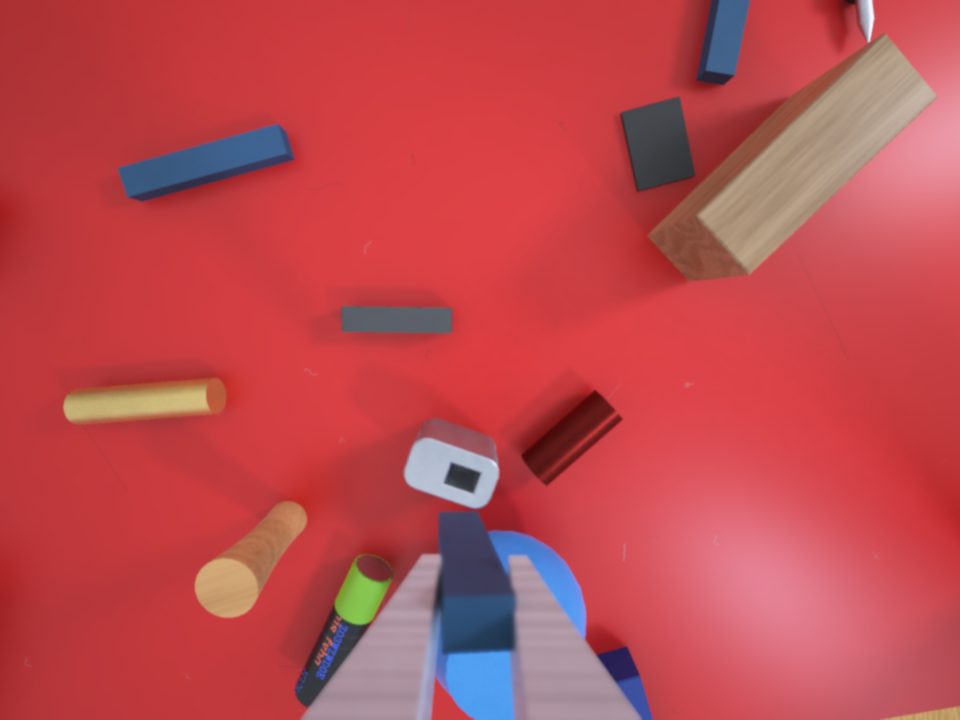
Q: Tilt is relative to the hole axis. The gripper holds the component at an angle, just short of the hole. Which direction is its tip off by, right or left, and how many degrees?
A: Left, 4.1 degrees
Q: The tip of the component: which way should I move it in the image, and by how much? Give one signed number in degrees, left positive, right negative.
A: -4.1°
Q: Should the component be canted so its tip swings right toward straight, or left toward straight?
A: Right
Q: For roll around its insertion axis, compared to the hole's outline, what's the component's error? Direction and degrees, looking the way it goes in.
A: Counterclockwise 19.1°
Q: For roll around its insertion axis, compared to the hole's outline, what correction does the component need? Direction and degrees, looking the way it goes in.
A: Clockwise 19.1°
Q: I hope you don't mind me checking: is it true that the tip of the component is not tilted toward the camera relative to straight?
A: Yes
